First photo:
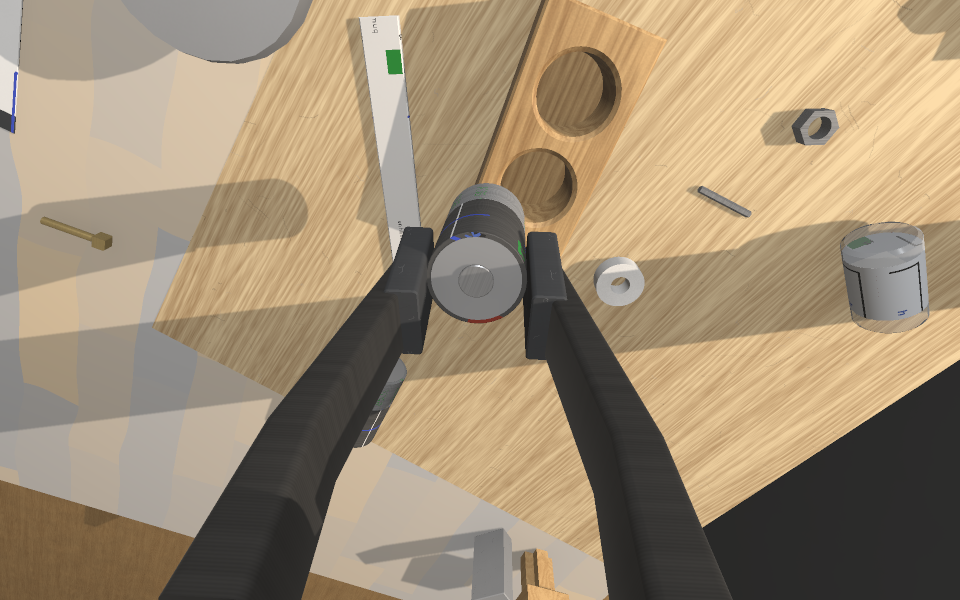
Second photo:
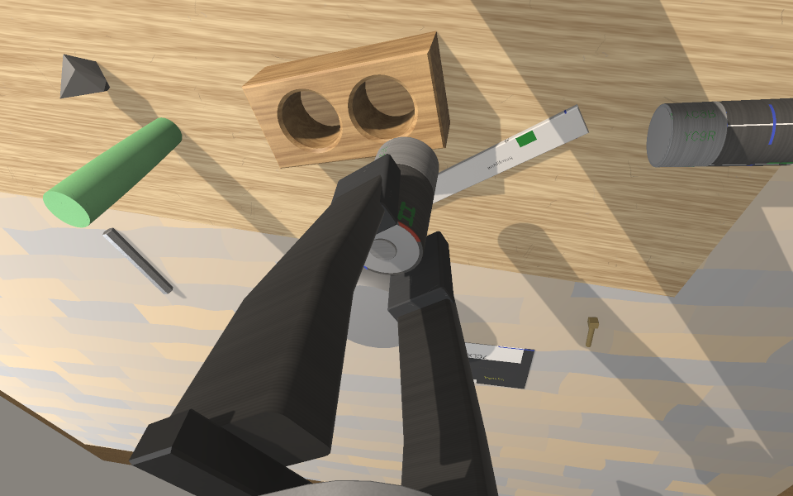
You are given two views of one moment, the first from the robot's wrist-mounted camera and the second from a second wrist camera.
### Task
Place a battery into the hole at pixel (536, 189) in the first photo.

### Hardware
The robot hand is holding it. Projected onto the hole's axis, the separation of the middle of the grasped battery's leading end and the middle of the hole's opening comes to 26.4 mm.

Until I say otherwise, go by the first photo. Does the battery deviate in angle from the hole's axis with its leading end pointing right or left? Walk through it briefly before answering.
Leading end at (486, 220)
50 mm back along its center line: (478, 266)
If it were straight, that would be at (482, 269)
The difference has a component of 3.9 px left
At about 2.89 px/mm, that's 3.9 / 2.89 = 1.3 mm
Its rear end leans asin(1.3 / 50) = 1° that way, so its leading end points right
=> Right
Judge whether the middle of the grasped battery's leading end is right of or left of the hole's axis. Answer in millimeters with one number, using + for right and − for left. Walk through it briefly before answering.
Leading end at (486, 220), hole at (536, 189)
Gap along the axis ≈ 26.4 mm
Pushed straight in, it lands at (488, 202)
Its miss has a component of 49.2 px left
Scale that way ≈ 2.09 px/mm
Offset = 49.2 / 2.09 = 23.5 mm
=> -23.5
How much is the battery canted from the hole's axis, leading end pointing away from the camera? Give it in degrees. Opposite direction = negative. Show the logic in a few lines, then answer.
If it were straight, the battery would be seen about 20° from end-on
It's seen about 19° from end-on
Its rear end leans 20 - 19 = 1° toward the camera, so its leading end points away from the camera
=> 1
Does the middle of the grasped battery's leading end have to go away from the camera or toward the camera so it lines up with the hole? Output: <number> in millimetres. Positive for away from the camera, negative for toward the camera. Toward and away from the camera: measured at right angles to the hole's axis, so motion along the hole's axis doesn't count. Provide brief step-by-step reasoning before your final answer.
The first photo: leading end at (486, 220), hole at (536, 189)
The second photo: leading end at (407, 165), hole at (382, 111)
Let g be the gap along the axis, d the offset away from the first photo's camera, and s the offset to the right in the first photo
s ≈ -23.6 mm
In the first photo it looks 7.4 mm out along the axis: 0.28 g + 0.94 d + 0.17 s = 7.4
In the second photo it looks 17.7 mm out along the axis: 0.45 g - 0.81 d - 0.38 s = 17.7
Solving: g = 26.9 mm, d = 4.1 mm
=> -4.1
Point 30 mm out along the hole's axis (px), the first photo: (541, 209)
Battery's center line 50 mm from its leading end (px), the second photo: (388, 230)
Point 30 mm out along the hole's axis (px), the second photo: (370, 137)
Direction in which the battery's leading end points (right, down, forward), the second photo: [0.18, -0.70, 0.70]
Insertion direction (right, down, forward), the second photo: [0.18, -0.67, 0.72]
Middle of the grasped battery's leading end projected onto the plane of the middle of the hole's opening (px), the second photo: (414, 141)
